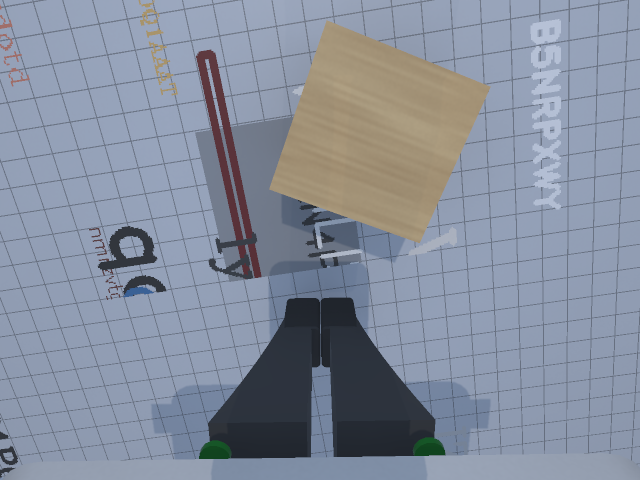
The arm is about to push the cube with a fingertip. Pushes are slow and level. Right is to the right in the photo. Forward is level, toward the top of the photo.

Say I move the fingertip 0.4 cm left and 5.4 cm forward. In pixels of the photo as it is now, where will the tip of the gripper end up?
(307, 142)

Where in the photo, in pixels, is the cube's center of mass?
(367, 133)

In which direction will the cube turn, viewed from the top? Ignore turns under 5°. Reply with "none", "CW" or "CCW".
CW

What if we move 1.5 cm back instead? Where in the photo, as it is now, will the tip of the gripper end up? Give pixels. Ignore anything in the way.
(320, 356)

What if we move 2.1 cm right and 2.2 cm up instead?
(397, 352)
